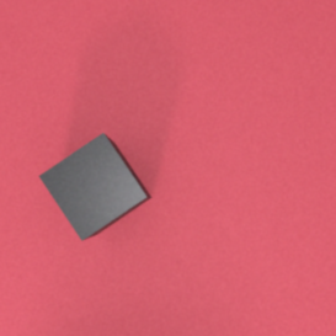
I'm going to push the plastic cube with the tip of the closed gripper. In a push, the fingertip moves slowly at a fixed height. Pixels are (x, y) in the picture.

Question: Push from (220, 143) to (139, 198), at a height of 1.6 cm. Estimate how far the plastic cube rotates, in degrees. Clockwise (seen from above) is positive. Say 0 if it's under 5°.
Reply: 17
